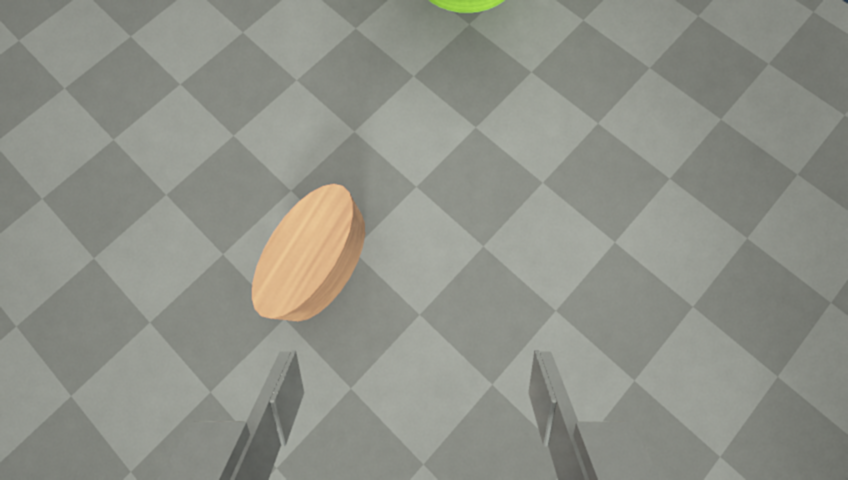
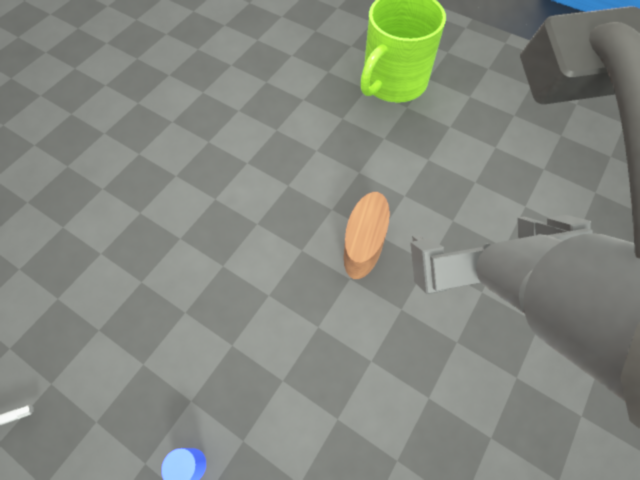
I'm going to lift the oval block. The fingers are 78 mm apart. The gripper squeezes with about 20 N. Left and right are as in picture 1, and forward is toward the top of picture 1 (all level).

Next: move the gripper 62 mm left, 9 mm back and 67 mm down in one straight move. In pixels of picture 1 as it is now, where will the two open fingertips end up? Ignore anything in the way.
(218, 378) and (374, 378)

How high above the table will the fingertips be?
36 mm

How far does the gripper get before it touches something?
All the way
